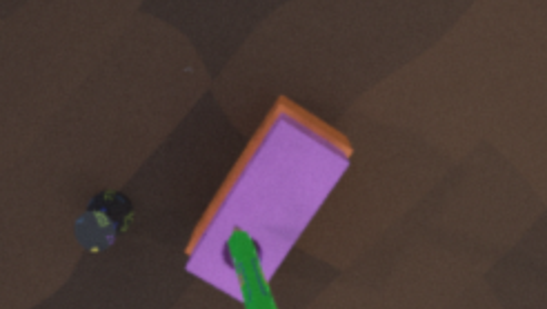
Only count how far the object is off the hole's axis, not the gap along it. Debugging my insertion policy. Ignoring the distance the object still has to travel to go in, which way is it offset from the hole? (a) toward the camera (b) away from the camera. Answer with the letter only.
a

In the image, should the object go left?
No

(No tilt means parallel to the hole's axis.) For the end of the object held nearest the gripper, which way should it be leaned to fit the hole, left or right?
left

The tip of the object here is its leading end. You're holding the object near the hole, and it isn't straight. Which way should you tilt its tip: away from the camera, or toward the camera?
away

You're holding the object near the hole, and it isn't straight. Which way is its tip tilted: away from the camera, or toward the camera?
toward
